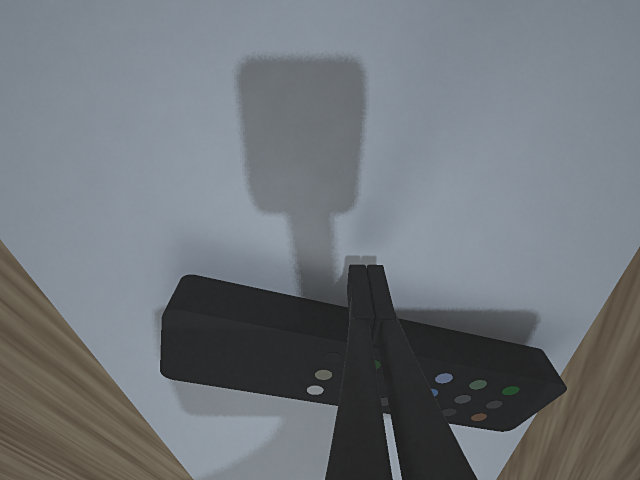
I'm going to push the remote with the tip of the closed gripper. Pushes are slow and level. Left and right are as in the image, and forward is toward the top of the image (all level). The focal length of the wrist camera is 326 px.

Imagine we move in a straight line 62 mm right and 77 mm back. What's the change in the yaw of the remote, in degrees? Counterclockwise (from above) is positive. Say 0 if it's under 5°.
-19

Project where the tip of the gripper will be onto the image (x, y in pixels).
[479, 396]
